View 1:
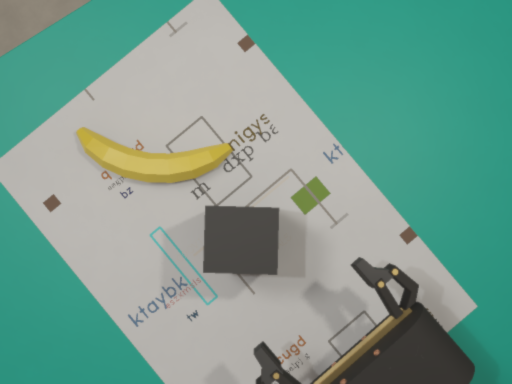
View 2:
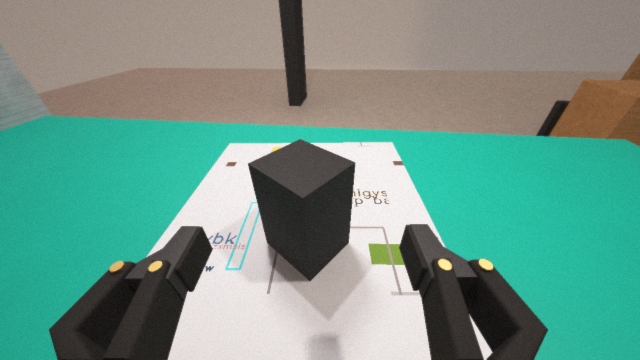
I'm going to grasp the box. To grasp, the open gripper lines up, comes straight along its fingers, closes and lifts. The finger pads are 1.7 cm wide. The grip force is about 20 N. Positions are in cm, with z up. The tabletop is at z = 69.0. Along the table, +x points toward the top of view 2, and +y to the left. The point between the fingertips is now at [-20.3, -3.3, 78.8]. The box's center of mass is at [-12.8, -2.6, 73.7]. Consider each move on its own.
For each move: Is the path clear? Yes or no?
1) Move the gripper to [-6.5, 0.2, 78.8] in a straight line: No
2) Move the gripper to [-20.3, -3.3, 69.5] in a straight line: No
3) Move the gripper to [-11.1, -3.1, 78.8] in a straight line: No
